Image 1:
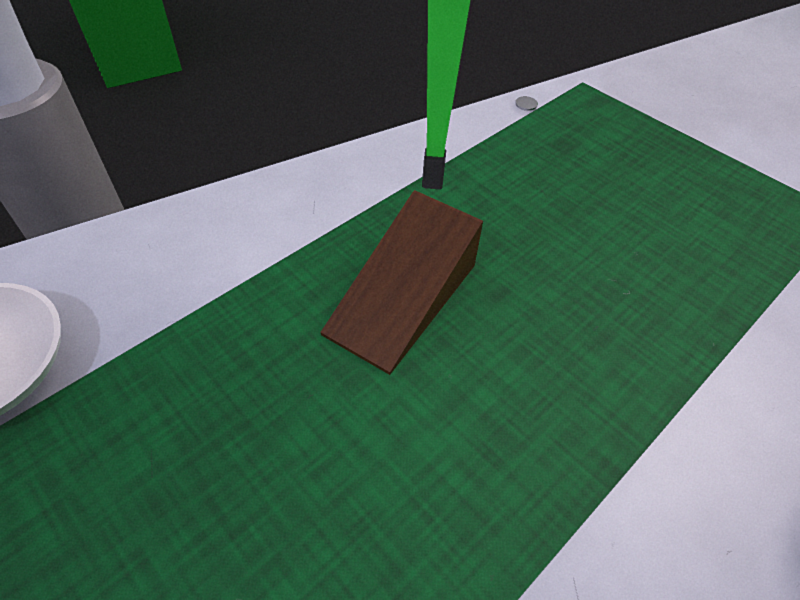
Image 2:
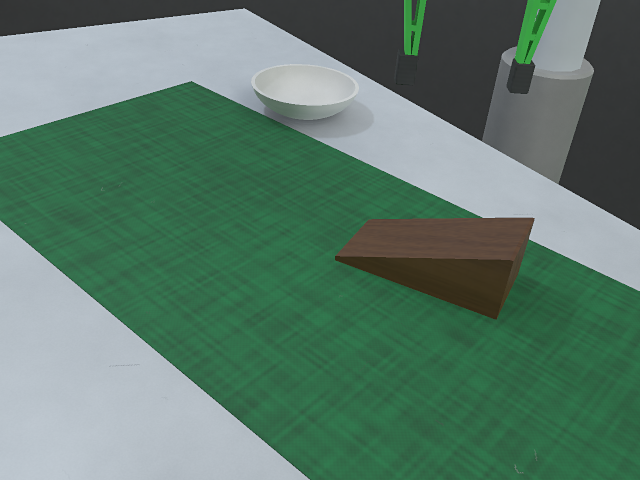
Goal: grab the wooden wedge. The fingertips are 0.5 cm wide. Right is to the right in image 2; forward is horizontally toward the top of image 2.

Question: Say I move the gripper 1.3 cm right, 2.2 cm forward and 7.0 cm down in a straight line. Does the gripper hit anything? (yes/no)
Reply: no
